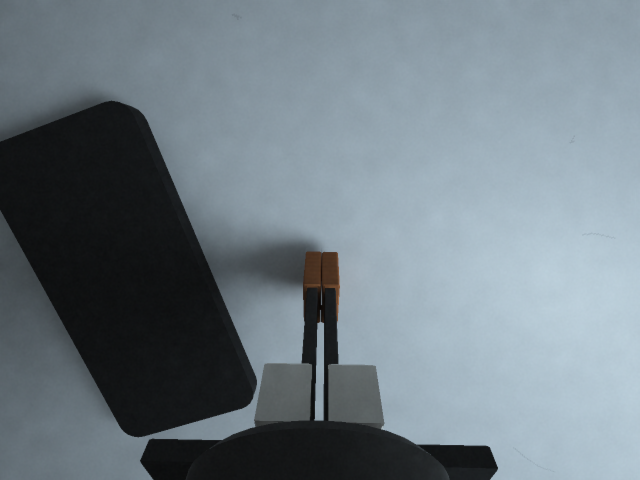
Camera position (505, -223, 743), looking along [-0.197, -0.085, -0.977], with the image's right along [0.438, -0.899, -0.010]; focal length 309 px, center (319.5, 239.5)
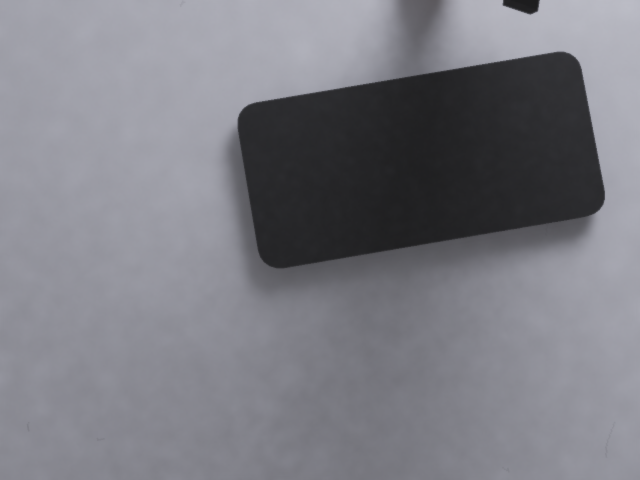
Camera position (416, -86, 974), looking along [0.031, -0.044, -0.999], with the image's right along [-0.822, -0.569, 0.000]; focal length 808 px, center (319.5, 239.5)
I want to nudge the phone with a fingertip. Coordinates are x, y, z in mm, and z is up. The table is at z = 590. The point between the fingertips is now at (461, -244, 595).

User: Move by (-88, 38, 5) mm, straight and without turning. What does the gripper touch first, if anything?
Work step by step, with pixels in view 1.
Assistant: Path of the gripper's tip: (321, 270) to (184, 384)
Height above the table: 5 mm to 10 mm
After 49 mm, a finger hits the phone at (236, 354).
Answer: The phone

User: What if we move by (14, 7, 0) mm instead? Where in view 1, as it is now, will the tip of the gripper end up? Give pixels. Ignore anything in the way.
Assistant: (320, 240)

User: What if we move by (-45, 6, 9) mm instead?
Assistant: (271, 348)

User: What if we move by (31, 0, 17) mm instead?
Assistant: (353, 219)

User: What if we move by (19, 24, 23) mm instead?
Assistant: (288, 222)
